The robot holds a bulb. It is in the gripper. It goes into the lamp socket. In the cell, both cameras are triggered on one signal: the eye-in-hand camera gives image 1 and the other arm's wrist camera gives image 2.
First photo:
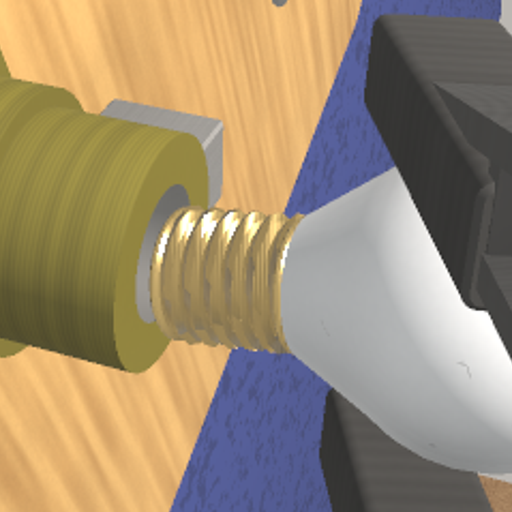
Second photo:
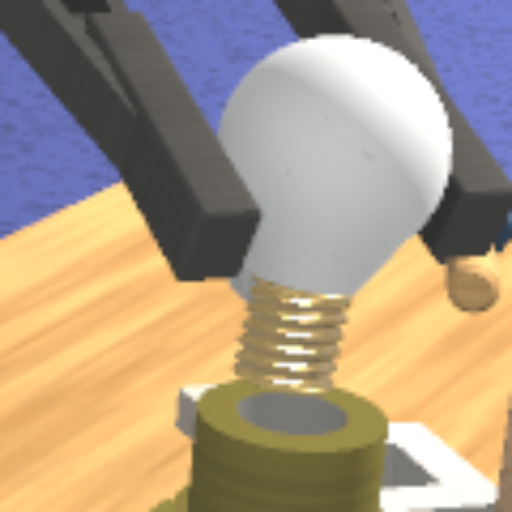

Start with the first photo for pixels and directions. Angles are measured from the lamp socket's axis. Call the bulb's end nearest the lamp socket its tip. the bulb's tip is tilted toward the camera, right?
no
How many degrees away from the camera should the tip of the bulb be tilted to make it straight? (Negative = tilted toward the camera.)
-9°
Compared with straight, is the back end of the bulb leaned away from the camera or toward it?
Toward the camera
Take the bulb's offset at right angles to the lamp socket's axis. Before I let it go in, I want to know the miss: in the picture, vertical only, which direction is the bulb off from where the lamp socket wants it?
Down
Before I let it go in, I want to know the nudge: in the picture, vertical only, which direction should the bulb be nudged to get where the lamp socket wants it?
Up
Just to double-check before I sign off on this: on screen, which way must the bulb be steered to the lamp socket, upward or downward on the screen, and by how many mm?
Upward, 1.6 mm
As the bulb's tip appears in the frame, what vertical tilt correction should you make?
Tip tilted up
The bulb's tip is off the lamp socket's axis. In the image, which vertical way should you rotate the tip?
Up
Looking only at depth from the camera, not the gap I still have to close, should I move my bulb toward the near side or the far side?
Toward the far side.
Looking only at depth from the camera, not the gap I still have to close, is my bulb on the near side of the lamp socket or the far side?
It's on the near side.
